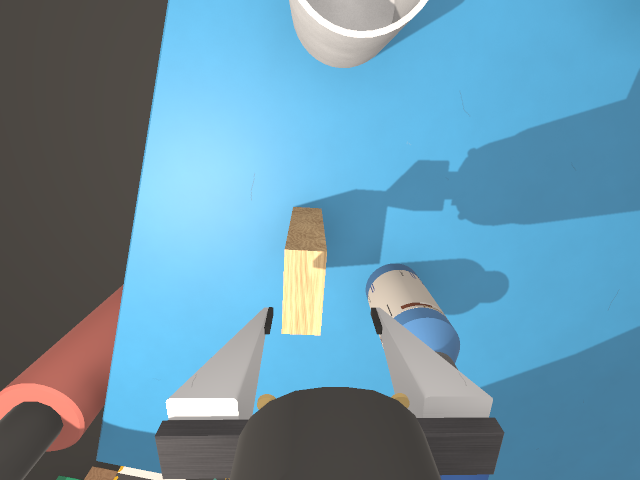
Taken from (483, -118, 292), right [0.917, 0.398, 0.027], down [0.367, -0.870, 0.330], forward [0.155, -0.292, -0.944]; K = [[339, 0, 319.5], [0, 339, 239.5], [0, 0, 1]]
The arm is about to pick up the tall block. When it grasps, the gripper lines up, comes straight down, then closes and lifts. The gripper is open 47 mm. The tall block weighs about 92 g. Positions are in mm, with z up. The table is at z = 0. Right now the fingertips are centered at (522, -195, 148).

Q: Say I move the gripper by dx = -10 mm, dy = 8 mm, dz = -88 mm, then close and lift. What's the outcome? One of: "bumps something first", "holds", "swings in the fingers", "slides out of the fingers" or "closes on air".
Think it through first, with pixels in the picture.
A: Open fingertips: (277, 232) and (342, 232)
Their height above the table: 60 mm
Way in: clear.
The fingers overlap it by 46 mm from their tips.
Width at the pads: 24 mm
Once gripped, the pads press on it about 5° from head-on.
Weight: about 92 g
Center of mass: (304, 261), 25 mm horizontally from the middle of where it's gripped
The pads can hold that.
Answer: holds
